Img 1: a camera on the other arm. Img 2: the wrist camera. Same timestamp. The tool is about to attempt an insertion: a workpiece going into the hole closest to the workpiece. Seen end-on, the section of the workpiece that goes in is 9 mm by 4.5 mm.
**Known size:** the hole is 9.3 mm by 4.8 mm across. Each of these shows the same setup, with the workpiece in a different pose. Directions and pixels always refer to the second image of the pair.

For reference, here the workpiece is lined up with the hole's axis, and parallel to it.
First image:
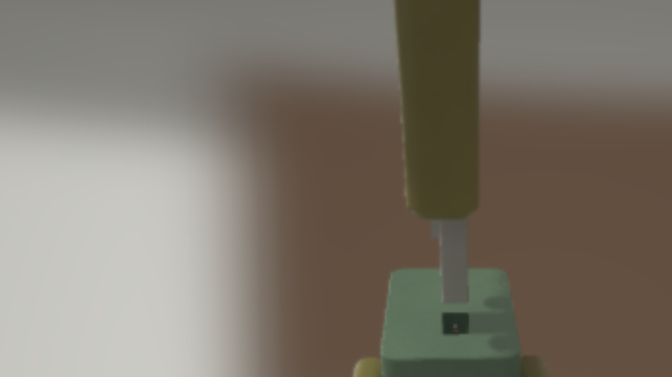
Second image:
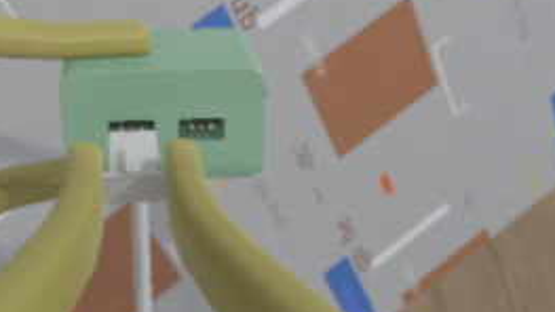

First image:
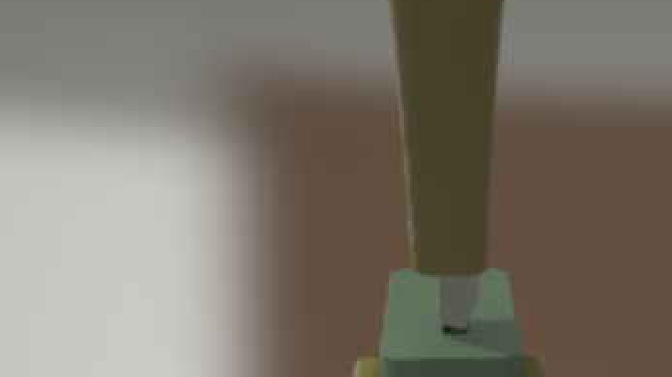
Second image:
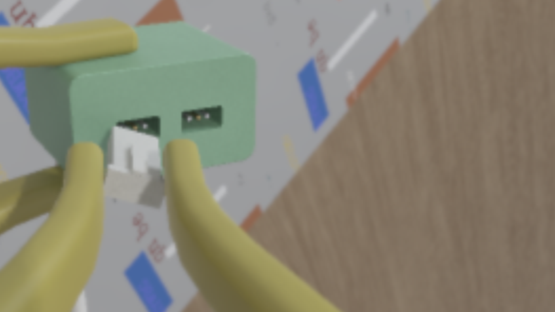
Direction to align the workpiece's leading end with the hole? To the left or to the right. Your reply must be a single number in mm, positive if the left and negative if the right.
-3

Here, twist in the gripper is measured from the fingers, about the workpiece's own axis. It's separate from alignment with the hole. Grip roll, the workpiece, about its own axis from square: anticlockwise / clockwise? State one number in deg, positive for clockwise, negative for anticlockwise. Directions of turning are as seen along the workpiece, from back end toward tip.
18.2

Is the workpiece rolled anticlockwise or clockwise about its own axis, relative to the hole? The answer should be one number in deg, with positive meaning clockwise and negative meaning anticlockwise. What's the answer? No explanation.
18.2
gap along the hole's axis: 4 mm

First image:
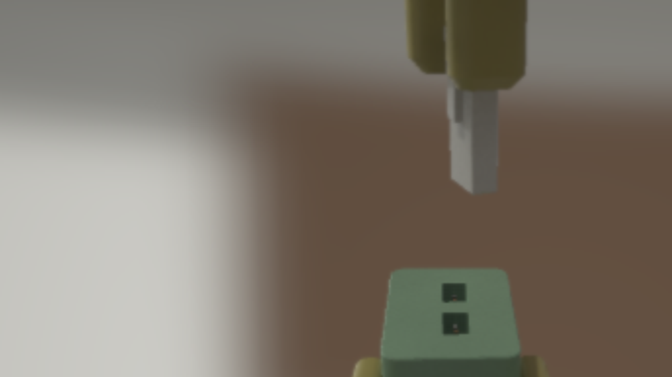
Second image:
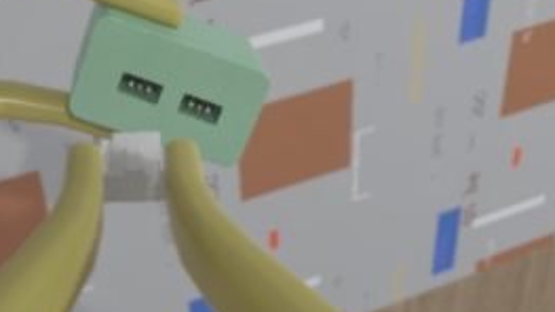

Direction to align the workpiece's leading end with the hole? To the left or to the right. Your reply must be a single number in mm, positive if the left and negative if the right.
-1

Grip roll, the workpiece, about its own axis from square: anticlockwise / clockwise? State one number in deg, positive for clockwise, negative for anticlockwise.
0.0

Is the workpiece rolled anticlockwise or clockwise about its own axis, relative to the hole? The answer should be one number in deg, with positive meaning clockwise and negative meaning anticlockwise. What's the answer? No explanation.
-21.4
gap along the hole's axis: 24 mm
